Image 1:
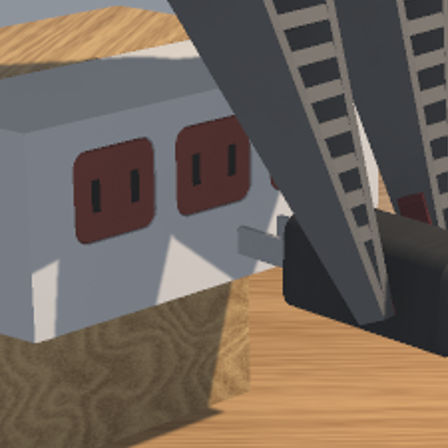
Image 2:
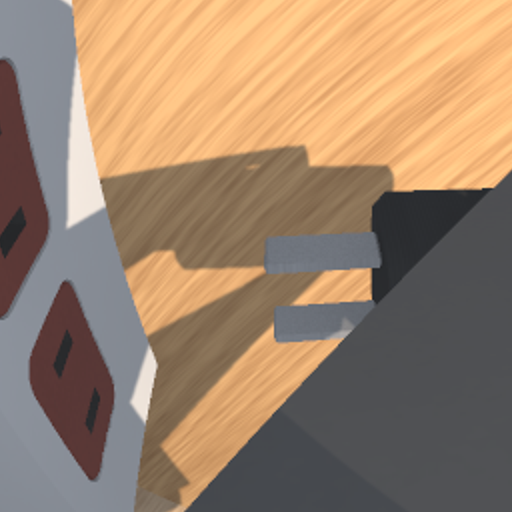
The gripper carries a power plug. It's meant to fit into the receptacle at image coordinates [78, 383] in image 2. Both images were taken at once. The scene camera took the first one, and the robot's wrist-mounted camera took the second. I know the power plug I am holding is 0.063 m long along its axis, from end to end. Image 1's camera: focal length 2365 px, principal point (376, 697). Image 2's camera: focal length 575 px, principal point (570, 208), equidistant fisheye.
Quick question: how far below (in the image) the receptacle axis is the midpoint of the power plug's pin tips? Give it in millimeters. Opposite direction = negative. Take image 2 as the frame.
-12.7
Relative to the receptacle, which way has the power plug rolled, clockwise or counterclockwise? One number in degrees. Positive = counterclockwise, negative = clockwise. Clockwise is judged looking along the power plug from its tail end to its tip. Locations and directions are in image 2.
0
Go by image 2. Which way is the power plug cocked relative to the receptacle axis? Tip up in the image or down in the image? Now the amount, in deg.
Down, 1°
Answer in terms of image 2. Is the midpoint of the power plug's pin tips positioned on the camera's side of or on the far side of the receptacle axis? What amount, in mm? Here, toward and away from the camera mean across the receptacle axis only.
Camera's side, 3.5 mm
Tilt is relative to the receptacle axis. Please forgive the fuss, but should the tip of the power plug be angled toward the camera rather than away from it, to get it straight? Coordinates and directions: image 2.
No
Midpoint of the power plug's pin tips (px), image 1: (258, 233)
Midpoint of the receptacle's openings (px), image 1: (115, 190)
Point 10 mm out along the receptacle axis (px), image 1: (147, 198)
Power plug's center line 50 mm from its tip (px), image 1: (429, 287)
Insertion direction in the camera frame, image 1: [-0.78, -0.29, 0.56]
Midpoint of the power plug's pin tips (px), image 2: (269, 291)
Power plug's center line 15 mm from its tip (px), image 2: (371, 285)
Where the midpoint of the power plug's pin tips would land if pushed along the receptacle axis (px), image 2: (63, 297)
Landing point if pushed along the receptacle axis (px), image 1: (151, 208)
